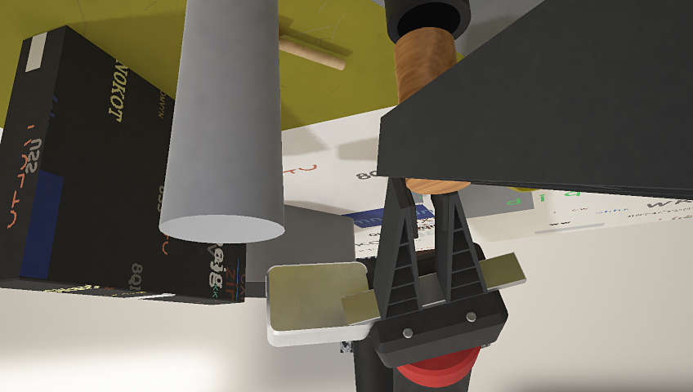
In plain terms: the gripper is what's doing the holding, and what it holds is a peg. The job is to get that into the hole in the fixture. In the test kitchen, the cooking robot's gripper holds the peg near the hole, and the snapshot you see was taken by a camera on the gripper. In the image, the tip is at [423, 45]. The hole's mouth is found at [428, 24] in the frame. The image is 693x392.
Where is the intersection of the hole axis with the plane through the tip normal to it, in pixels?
[429, 36]
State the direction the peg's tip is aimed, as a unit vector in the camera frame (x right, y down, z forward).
[-0.04, -0.95, 0.31]
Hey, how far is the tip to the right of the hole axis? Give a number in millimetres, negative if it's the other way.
-1.9
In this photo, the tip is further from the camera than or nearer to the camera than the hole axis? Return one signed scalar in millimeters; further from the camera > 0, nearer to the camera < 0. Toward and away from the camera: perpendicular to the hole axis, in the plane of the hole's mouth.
3.1
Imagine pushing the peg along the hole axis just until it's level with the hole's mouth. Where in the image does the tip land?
[422, 33]
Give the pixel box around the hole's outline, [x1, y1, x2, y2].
[397, 2, 460, 44]
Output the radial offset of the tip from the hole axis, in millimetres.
3.7 mm
